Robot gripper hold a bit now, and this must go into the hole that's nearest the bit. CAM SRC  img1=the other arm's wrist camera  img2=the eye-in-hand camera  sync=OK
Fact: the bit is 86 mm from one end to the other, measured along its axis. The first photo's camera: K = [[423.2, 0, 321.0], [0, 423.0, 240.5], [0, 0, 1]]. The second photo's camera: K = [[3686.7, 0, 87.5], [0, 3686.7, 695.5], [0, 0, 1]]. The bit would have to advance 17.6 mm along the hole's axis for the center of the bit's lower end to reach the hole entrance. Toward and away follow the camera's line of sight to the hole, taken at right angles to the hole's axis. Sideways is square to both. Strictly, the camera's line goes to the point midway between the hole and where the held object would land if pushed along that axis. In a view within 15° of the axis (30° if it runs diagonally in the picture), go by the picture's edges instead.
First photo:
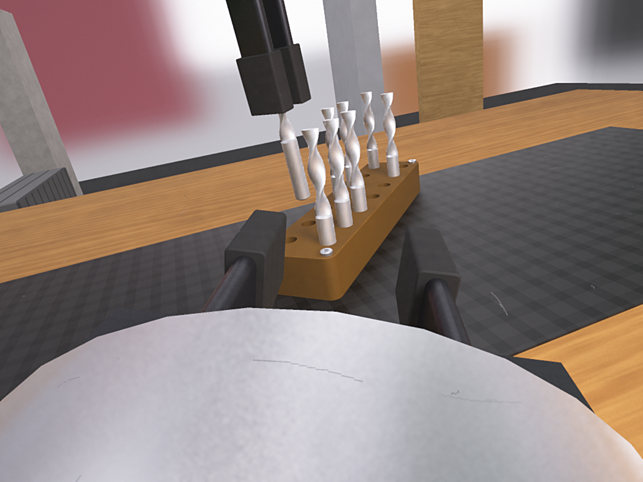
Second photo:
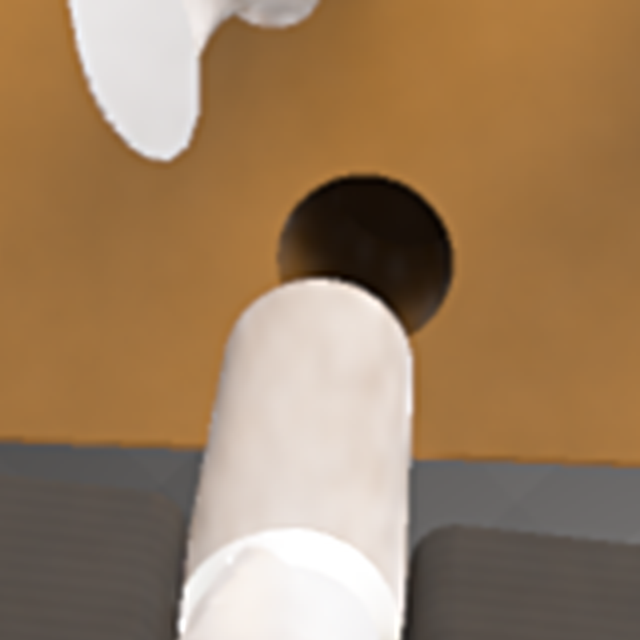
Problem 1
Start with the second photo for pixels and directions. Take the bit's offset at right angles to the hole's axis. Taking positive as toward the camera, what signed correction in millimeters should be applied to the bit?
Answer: +0.6 mm
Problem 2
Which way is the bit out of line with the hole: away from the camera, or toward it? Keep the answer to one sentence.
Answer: It is out of line away from the camera.
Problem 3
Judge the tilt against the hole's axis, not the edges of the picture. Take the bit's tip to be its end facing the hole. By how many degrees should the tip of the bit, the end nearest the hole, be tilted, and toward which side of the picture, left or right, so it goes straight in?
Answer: 6° to the right
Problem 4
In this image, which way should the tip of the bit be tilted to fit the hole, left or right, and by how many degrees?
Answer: Right, 6 degrees
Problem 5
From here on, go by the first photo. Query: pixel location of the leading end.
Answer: (303, 197)
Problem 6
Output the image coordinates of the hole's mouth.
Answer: (308, 223)
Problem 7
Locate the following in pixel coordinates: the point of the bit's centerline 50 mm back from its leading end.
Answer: (283, 120)
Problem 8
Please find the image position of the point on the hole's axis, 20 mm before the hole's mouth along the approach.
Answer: (303, 194)
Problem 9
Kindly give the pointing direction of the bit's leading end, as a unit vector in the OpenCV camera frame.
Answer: [0.21, 0.86, 0.48]
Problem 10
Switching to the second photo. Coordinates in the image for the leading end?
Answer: (318, 365)
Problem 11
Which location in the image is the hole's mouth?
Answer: (365, 261)
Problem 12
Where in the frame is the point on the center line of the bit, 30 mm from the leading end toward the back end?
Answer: (294, 575)
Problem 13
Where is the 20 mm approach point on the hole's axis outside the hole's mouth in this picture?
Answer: (312, 367)
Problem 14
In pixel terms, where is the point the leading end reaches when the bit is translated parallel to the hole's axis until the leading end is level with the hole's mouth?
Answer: (364, 272)
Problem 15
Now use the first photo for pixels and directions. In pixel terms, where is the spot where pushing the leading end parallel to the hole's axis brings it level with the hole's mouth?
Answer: (307, 223)
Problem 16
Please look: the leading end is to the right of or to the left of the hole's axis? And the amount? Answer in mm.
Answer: left, 0.5 mm
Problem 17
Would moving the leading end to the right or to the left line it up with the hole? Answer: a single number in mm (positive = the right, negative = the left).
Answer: 0.5
